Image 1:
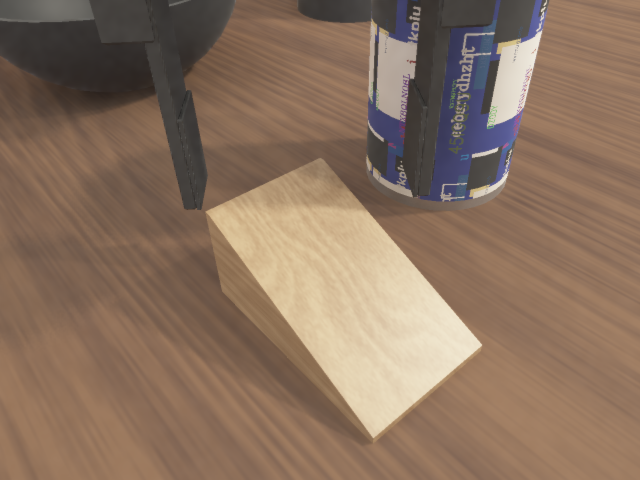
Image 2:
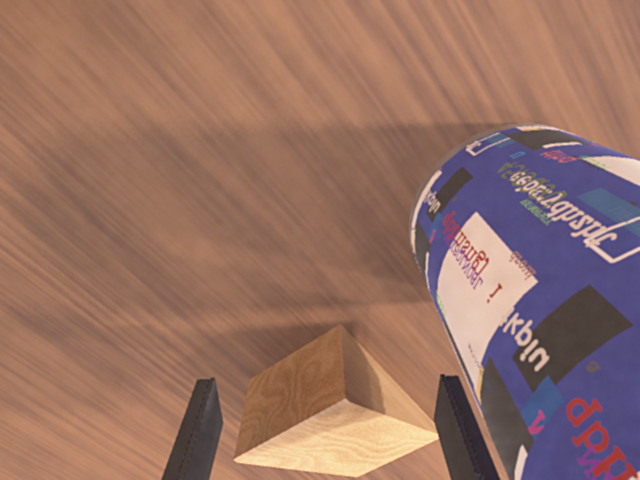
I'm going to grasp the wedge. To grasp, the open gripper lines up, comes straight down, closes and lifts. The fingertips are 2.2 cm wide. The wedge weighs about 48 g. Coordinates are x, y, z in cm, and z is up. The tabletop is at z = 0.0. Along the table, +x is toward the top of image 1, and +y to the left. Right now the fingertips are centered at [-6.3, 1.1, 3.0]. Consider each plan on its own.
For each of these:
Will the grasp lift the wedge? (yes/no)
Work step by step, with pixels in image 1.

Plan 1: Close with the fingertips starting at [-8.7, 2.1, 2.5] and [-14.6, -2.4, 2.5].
Open fingertips: [277, 241] and [440, 389]
Their height above the table: 2.5 cm
Way in: a finger hits the wedge at [240, 224].
Answer: no

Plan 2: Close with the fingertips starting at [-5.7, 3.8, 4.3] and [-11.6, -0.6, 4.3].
Open fingertips: [228, 150] and [363, 258]
Their height above the table: 4.3 cm
Way in: clear.
Between the pads: nothing. They close 0.6 cm short of it.
Answer: no
